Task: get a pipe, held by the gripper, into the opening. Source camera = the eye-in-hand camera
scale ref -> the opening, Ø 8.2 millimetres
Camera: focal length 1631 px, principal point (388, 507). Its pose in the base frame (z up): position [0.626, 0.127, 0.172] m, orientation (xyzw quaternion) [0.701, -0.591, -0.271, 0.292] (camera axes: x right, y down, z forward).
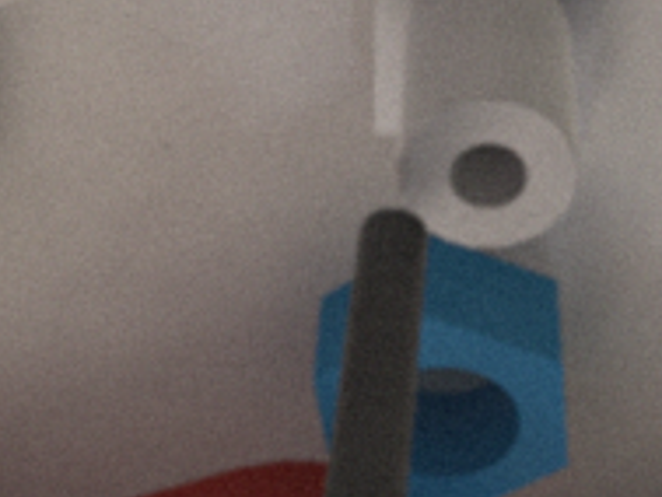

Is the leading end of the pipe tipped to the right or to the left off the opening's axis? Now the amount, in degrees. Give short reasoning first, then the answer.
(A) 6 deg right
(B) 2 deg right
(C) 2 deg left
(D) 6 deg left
Leading end at (393, 236)
30 mm back along its center line: (371, 441)
If it were straight, that would be at (382, 438)
The difference has a component of 11.3 px to the left
At about 10.95 px/mm, that's 11.3 / 10.95 = 1.0 mm
Its rear end leans asin(1.0 / 30) = 2° that way, so its leading end points to the right
Final answer: B

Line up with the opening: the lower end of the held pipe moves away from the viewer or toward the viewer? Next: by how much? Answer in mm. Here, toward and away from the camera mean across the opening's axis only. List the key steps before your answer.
Leading end at (393, 236), opening at (488, 176)
Gap along the axis ≈ 3.9 mm
Pushed straight in, it lands at (395, 213)
Its miss has a component of 38.0 px away from the viewer
Scale that way ≈ 7.9 px/mm
Offset = 38.0 / 7.9 = 4.8 mm
Final answer: toward, 4.8 mm

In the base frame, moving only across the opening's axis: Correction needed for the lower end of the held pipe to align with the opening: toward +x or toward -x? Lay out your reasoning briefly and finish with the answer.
Move to the right ≈ 9.6 mm, along [0.16, -0.99, 0.00]
Move away from the viewer ≈ -4.8 mm, along [-0.99, -0.16, 0.00]
x: 9.6 × 0.16 + -4.8 × -0.99 = 6.3 mm
Final answer: +x

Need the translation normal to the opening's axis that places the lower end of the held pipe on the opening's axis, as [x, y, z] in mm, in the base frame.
[6.3, -8.7, 0.0]

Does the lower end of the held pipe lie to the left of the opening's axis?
yes

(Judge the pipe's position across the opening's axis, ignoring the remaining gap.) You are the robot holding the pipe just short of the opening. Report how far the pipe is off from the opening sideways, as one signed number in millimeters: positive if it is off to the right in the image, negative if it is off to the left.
-9.6 mm

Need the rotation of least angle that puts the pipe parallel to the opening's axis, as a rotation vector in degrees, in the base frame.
[2, 1, 0]

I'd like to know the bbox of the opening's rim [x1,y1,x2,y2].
[448, 143, 527, 208]

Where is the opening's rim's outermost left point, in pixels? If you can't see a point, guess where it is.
(448, 176)

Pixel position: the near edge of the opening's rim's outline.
(489, 143)

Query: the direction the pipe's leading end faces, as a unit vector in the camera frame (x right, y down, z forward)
[0.07, -0.74, 0.67]

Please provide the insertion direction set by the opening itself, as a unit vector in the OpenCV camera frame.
[0.04, -0.73, 0.68]
